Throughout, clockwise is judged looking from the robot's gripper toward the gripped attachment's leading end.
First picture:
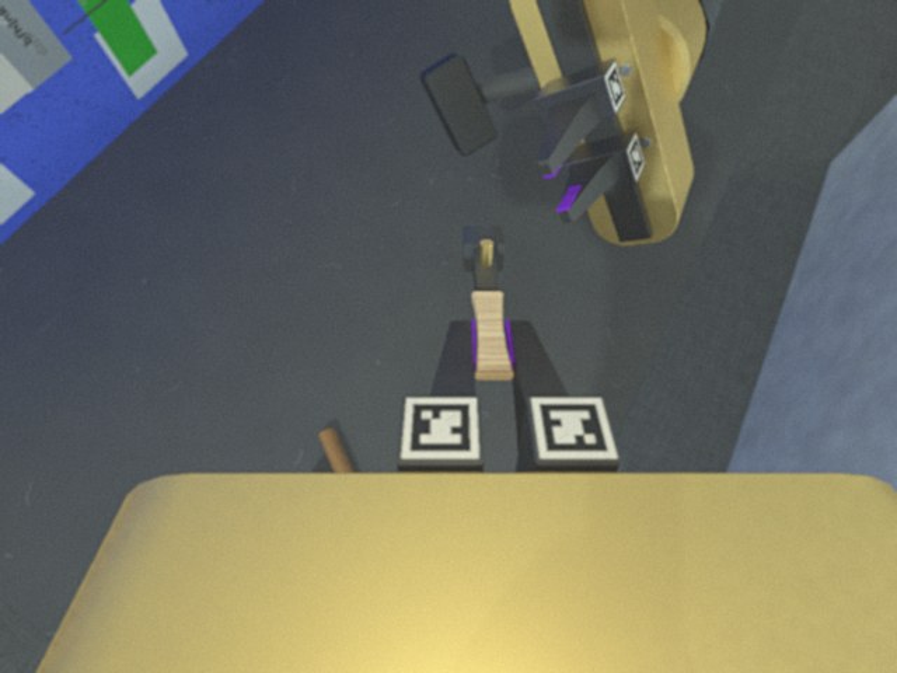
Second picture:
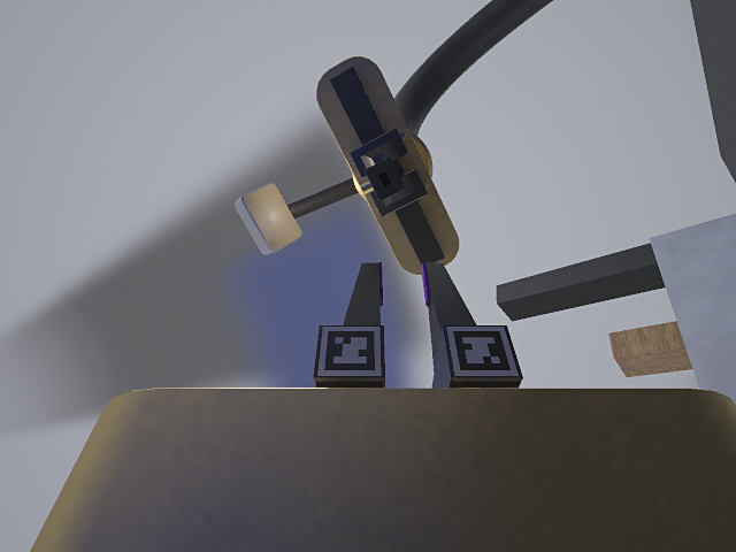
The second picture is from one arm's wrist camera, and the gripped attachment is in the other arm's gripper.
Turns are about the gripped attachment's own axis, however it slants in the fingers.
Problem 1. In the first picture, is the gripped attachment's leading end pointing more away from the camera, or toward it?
away
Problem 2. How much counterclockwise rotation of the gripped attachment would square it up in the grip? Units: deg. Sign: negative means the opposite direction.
0
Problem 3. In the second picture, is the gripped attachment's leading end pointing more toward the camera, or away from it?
toward
